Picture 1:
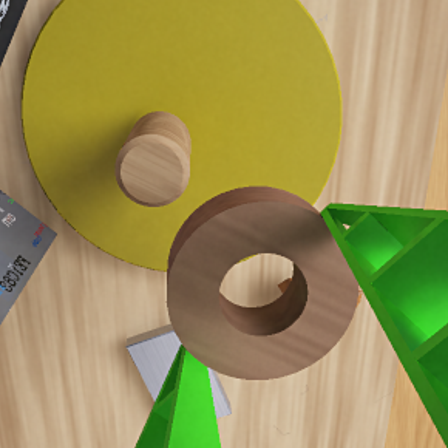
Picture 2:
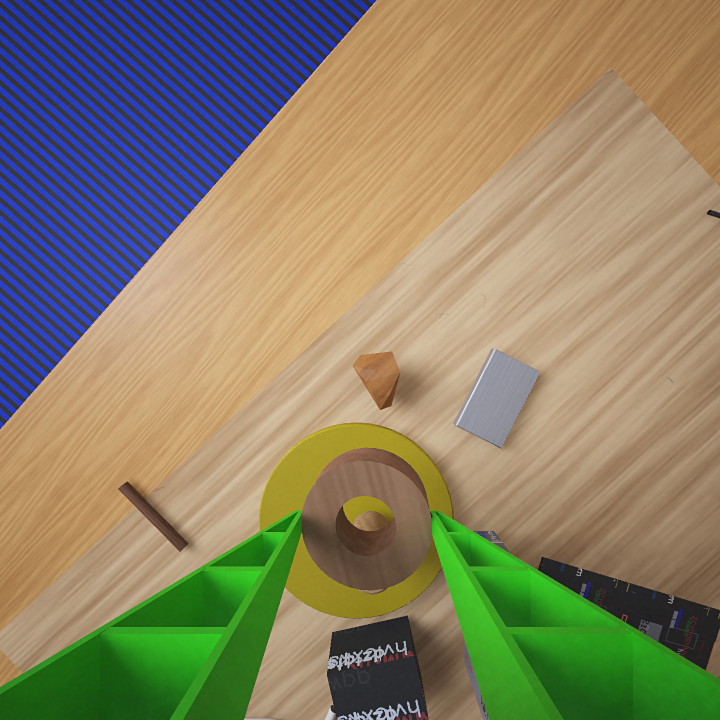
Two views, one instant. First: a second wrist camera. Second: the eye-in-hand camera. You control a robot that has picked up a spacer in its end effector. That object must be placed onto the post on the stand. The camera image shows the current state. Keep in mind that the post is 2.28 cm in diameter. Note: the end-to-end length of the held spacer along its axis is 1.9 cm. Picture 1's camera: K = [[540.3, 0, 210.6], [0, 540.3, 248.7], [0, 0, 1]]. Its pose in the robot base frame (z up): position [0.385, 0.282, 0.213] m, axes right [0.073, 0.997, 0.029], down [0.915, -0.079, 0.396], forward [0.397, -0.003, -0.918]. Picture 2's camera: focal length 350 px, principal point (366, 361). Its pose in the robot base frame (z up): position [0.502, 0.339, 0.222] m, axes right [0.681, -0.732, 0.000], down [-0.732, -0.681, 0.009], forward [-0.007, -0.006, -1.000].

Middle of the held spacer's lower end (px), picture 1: (253, 270)
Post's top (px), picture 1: (152, 173)
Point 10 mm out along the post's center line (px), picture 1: (149, 182)
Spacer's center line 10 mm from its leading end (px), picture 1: (258, 283)
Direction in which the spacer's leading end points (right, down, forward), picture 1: [-0.07, -0.32, 0.95]
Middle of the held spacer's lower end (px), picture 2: (369, 504)
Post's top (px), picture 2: (372, 573)
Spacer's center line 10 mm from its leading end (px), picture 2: (367, 515)
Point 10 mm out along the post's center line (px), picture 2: (372, 587)
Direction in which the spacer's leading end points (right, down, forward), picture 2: [0.09, -0.04, 1.00]
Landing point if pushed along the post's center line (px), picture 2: (369, 492)
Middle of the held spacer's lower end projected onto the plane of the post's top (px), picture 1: (249, 251)
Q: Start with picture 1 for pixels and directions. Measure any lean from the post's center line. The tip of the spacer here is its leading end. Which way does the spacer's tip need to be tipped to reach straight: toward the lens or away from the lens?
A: Toward the lens, by 5°.
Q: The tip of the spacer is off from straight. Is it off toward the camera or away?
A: away
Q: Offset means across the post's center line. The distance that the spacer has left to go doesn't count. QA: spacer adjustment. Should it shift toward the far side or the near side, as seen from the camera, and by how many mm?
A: Near side, 27 mm
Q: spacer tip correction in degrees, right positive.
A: 2
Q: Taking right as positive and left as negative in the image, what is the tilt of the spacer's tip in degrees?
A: -2°
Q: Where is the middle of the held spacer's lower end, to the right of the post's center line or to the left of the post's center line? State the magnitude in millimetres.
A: Right, 29 mm
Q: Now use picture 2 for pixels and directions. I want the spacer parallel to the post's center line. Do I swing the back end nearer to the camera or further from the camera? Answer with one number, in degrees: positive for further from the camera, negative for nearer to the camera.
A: -1
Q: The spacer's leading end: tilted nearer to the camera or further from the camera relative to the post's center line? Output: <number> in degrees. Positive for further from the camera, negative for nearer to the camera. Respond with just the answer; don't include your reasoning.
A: -1
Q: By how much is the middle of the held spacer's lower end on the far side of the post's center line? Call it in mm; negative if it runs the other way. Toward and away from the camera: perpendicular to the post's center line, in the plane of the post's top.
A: -40
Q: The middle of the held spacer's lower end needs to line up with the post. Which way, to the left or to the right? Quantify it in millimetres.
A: Right, 1 mm
